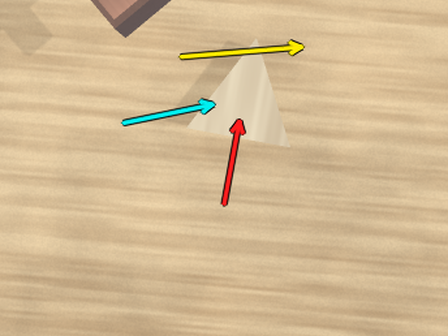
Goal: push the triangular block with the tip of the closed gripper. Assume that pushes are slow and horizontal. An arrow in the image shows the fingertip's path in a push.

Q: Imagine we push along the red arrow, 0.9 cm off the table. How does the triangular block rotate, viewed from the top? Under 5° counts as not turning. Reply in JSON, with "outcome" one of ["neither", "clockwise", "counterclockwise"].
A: {"outcome": "neither"}

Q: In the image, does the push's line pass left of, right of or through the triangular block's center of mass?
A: Through it

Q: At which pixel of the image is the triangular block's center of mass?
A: [242, 104]

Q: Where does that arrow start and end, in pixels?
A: From [224, 203] to [239, 121]
